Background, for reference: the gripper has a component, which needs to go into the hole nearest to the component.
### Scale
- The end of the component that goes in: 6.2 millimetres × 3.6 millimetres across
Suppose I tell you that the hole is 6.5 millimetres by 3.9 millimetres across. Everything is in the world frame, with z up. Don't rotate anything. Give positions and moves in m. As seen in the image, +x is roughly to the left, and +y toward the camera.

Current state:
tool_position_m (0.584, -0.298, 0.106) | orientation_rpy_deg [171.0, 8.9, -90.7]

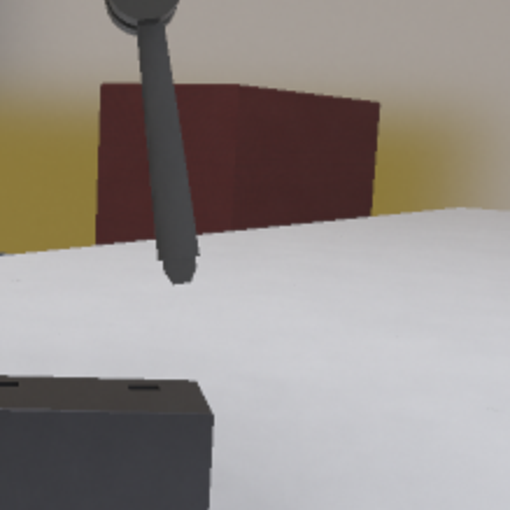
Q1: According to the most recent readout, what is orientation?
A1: [171.0, 8.9, -90.7]
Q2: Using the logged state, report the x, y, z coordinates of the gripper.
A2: (0.584, -0.298, 0.106)
